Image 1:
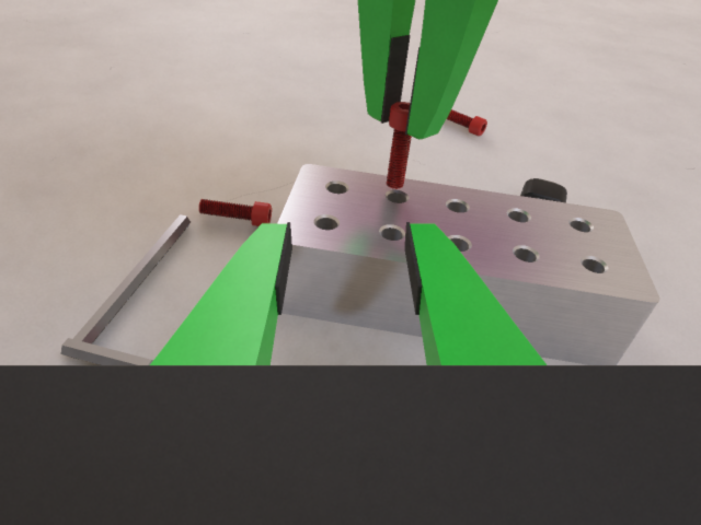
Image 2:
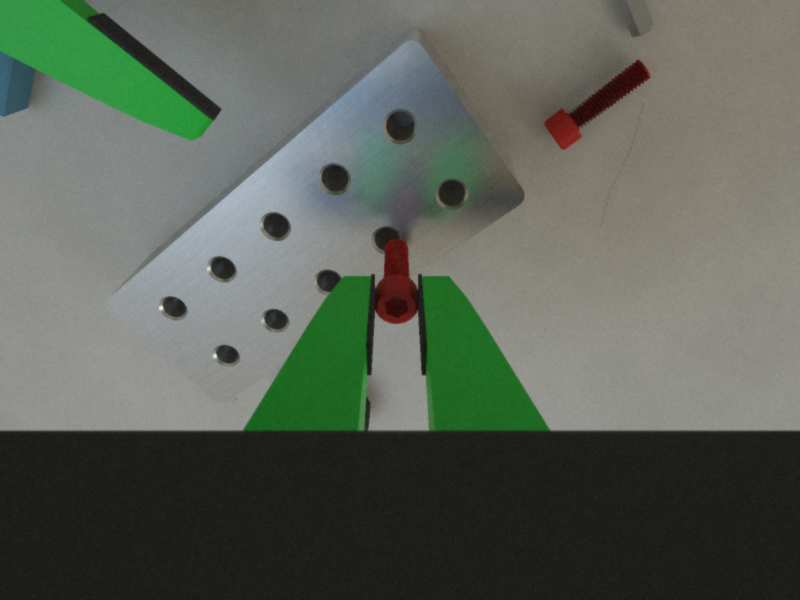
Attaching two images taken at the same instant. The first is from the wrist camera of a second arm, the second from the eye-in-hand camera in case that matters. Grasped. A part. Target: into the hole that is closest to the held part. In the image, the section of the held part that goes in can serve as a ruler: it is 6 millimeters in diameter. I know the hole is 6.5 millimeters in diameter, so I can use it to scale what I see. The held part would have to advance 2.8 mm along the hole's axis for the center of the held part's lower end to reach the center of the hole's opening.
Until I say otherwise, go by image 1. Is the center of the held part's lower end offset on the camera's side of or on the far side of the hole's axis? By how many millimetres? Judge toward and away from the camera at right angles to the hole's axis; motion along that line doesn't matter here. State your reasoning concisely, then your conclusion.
Image 1: leading end at (394, 184), hole at (397, 196)
Image 2: leading end at (396, 249), hole at (387, 240)
Let g be the gap along the axis, d the offset away from image 1's camera, and s the offset to the right in image 1
s ≈ -1.4 mm
In image 1 it looks 3.6 mm out along the axis: 0.84 g + 0.54 d = 3.6
In image 2 it looks 2.6 mm across the axis (right is positive): 0.72 d - 0.7 s = 2.6
Solving: g = 2.8 mm, d = 2.3 mm
Answer: 2.3 mm to the far side

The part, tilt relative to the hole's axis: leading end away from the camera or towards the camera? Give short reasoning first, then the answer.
Leading end at (394, 184)
20 mm back along its center line: (403, 127)
If it were straight, that would be at (404, 129)
The difference has a component of 1.7 px away from the camera
At about 1.46 px/mm, that's 1.7 / 1.46 = 1.2 mm
Its rear end leans asin(1.2 / 20) = 3° that way, so its leading end points towards the camera
Answer: towards

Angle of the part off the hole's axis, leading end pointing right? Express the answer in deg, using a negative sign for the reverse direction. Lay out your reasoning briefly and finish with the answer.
Leading end at (394, 184)
20 mm back along its center line: (403, 127)
If it were straight, that would be at (404, 129)
The difference has a component of 1.0 px left
At about 3.28 px/mm, that's 1.0 / 3.28 = 0.3 mm
Its rear end leans asin(0.3 / 20) = 1° that way, so its leading end points right
Answer: 1
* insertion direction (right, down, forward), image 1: [-0.09, 0.76, 0.64]
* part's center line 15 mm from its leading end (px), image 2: (396, 279)
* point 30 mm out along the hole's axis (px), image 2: (378, 300)
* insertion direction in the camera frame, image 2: [0.05, -0.52, 0.85]
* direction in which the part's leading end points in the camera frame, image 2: [0.00, -0.55, 0.83]
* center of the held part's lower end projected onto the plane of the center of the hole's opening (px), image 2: (397, 244)
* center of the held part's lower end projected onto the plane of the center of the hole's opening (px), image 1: (393, 192)
